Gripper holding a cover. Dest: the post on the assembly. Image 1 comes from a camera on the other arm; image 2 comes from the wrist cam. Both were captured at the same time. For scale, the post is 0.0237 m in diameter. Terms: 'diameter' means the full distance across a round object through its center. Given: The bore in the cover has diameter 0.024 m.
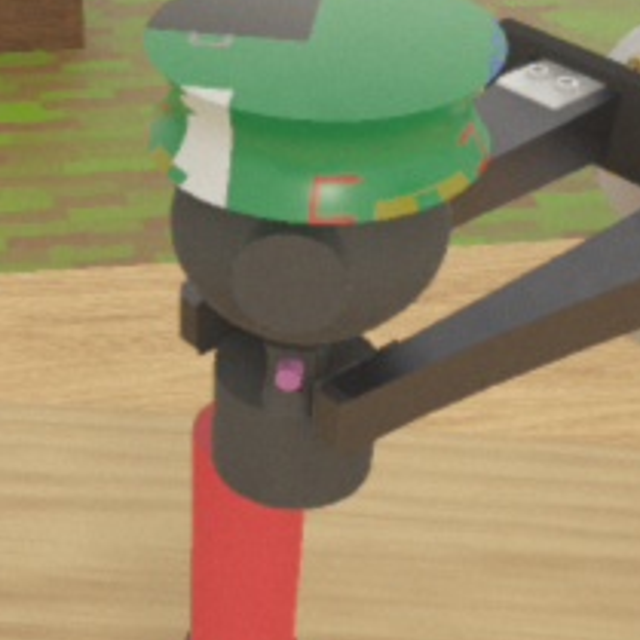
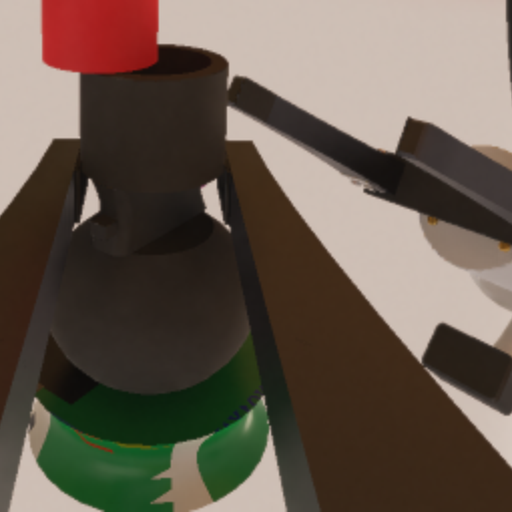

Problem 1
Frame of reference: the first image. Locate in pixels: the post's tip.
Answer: (251, 429)

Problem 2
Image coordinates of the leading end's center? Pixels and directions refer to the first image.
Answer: (291, 457)

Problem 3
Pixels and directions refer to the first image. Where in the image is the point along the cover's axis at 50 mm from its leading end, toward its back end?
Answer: (308, 233)

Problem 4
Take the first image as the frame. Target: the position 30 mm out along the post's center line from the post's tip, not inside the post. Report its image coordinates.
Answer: (258, 304)

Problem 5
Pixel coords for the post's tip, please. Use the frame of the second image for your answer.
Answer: (100, 58)

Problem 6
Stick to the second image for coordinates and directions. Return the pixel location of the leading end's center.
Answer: (154, 59)

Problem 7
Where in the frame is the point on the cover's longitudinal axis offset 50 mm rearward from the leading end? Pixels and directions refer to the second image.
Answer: (151, 279)

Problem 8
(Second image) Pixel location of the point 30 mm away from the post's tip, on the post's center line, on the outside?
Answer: (100, 193)

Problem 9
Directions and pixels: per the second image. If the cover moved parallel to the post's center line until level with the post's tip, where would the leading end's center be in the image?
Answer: (154, 59)

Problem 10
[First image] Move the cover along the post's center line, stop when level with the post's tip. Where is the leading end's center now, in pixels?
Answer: (291, 457)

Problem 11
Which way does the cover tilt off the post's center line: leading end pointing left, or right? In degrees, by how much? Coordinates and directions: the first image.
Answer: 0 deg

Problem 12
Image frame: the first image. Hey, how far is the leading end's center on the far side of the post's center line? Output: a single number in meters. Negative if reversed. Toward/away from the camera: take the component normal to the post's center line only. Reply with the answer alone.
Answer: -0.0078

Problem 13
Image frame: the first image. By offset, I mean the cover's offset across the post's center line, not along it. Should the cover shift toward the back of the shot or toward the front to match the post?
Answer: Toward the back
